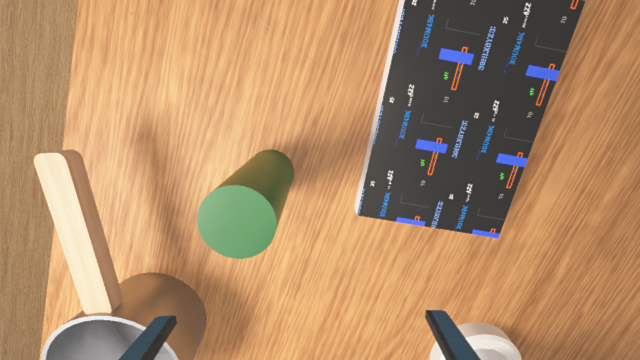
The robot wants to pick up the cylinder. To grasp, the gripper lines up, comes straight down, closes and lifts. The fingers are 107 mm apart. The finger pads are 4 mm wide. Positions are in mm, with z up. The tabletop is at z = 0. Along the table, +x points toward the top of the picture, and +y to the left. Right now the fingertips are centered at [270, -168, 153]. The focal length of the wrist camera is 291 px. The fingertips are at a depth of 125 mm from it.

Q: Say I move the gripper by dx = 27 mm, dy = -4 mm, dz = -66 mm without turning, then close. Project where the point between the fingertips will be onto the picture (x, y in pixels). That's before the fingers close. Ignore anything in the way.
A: [313, 203]

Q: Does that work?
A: No
